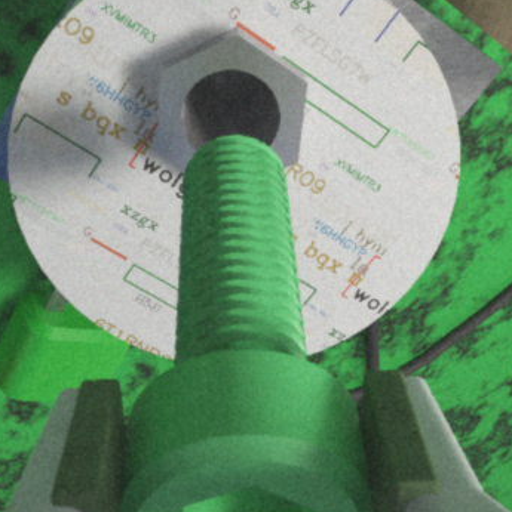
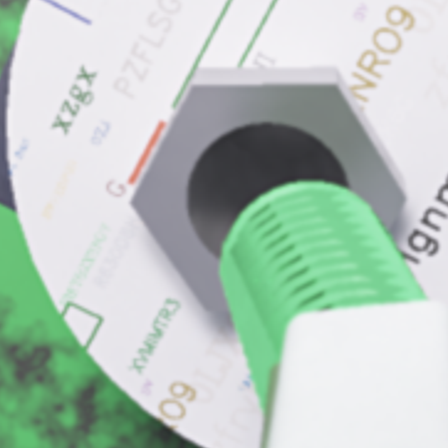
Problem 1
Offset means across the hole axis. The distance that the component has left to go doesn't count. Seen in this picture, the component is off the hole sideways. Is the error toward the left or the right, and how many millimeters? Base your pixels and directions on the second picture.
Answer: Toward the right, 4.8 mm

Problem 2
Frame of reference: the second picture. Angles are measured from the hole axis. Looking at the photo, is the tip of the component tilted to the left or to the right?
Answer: To the left.

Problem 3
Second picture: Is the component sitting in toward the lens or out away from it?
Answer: in

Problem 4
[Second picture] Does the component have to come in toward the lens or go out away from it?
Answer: out

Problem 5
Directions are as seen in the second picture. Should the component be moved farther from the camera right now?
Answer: Yes
